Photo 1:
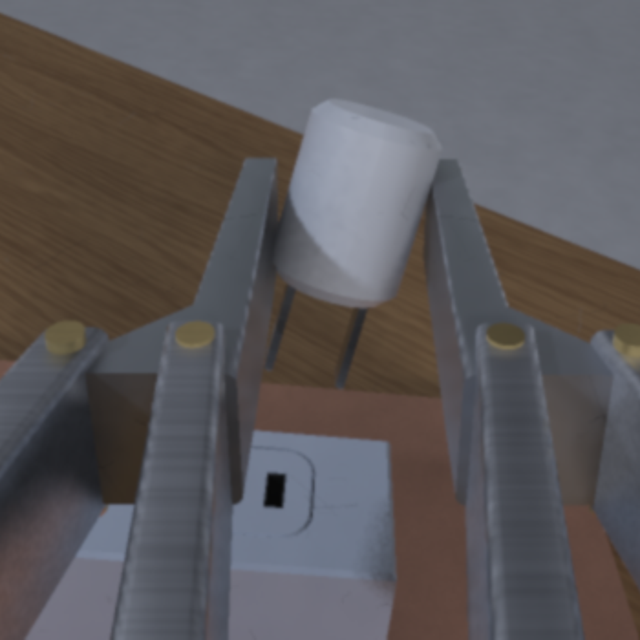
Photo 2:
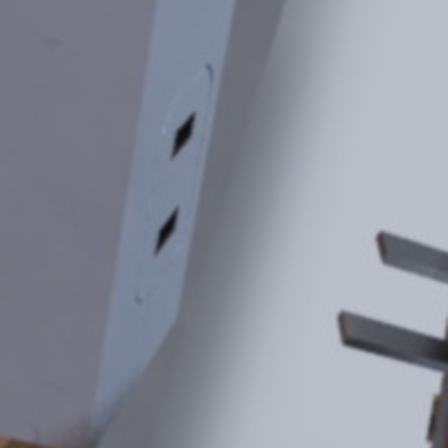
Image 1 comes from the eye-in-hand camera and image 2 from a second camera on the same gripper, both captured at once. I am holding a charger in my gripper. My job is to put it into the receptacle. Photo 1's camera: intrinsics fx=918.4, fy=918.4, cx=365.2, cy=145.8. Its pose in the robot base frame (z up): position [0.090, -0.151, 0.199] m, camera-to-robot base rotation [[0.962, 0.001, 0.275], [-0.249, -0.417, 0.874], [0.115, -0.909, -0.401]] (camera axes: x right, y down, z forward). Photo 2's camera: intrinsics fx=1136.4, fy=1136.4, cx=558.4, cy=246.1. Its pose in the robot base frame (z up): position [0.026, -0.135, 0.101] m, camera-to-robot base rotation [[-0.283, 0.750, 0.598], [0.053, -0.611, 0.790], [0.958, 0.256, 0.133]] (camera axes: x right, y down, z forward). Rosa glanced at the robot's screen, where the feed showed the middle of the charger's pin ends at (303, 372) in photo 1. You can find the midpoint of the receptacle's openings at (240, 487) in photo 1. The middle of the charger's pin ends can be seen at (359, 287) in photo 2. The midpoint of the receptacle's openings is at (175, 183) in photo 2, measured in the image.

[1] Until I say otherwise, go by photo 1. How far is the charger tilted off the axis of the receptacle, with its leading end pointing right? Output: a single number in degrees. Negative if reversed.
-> -11

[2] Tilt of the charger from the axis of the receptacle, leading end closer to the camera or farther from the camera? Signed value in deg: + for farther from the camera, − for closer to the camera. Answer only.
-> -15

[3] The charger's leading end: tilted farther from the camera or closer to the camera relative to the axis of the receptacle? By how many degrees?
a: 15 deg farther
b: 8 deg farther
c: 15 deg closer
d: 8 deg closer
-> c

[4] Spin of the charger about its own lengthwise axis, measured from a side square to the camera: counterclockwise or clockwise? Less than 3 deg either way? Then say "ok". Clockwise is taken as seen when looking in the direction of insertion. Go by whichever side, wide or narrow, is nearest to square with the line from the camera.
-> counterclockwise

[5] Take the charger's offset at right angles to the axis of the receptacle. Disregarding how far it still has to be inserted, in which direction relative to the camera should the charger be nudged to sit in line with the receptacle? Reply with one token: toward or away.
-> toward
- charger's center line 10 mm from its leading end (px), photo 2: (430, 308)
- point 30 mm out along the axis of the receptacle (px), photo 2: (421, 247)
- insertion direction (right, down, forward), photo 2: [-0.96, -0.26, -0.13]
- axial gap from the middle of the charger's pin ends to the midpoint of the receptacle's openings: 24 mm
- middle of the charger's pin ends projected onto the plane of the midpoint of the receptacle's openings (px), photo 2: (172, 239)
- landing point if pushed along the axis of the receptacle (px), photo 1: (292, 476)
